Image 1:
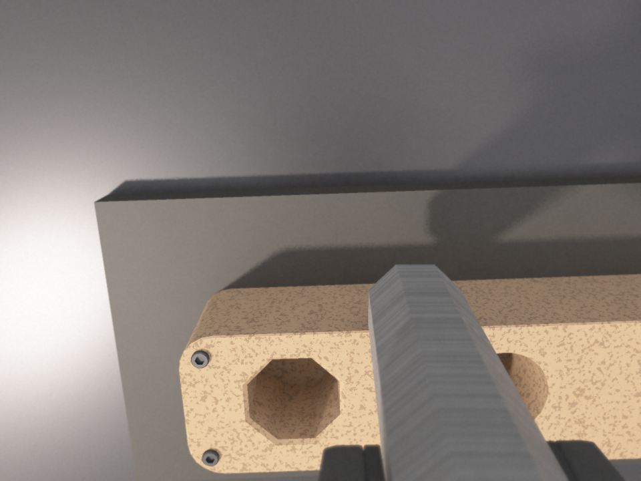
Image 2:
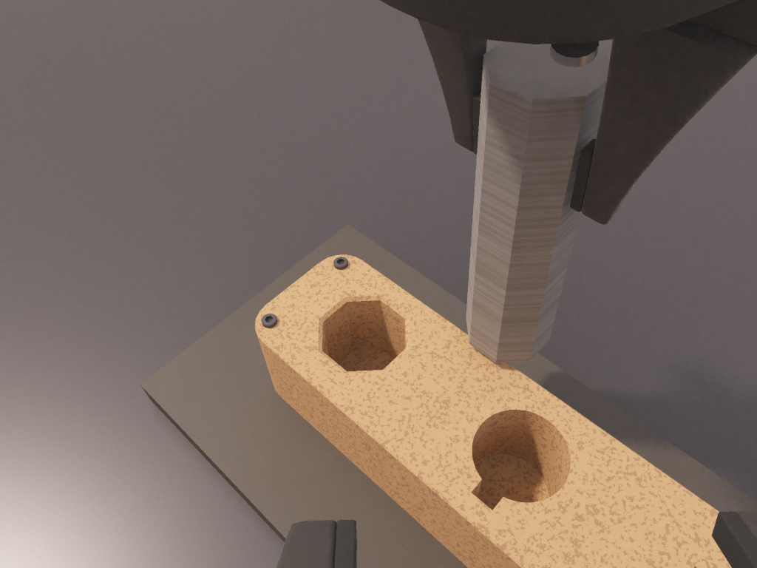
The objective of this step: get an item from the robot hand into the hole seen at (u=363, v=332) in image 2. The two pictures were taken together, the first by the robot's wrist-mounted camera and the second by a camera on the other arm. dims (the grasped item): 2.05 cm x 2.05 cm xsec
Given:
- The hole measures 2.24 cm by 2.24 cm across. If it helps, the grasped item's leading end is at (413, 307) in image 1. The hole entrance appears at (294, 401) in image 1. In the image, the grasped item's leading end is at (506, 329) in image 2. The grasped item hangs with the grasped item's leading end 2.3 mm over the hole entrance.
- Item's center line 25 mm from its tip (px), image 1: (431, 362)
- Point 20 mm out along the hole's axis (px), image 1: (290, 456)
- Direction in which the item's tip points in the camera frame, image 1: [0.04, -0.28, 0.96]
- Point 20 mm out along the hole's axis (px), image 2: (360, 286)
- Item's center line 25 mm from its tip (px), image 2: (516, 264)
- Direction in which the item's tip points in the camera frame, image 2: [0.07, 0.65, 0.76]
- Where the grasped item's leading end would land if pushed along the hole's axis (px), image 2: (505, 333)
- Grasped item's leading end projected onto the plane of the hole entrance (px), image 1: (412, 303)
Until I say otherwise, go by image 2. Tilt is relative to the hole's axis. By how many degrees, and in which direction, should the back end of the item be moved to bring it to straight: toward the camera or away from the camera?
2°, toward the camera
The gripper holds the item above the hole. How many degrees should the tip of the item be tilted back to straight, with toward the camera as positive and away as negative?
-2°
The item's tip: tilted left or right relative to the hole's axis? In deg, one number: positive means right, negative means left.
2
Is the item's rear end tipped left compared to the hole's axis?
Yes
